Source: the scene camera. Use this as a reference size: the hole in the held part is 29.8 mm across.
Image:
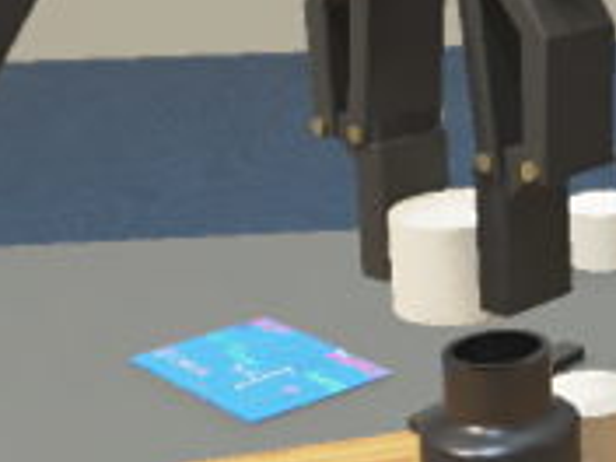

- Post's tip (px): (496, 347)
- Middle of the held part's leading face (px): (463, 302)
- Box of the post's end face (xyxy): [443, 328, 549, 367]
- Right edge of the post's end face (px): (549, 342)
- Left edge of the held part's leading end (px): (394, 308)
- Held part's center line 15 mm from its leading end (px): (460, 246)
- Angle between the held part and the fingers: 0°
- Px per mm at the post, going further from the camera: 1.4
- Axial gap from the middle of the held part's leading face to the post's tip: 16.1 mm
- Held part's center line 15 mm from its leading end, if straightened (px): (460, 246)
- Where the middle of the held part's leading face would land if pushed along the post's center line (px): (466, 361)
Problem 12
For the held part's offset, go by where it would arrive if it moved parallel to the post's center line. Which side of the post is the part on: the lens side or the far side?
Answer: the lens side
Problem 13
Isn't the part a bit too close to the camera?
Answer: Yes
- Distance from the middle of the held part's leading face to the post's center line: 11.3 mm
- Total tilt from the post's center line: 0°
